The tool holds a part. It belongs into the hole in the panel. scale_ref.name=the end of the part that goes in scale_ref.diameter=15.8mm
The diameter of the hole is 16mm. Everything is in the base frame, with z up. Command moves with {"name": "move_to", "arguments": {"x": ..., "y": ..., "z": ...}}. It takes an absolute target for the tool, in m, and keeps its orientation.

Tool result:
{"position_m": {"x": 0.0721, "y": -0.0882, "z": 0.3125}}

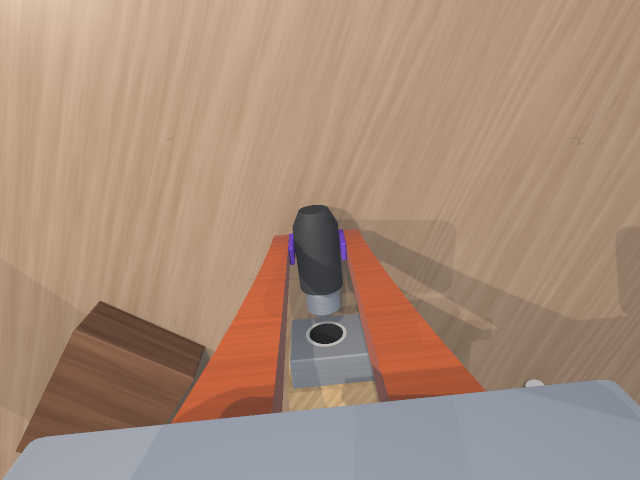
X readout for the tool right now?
0.0721 m
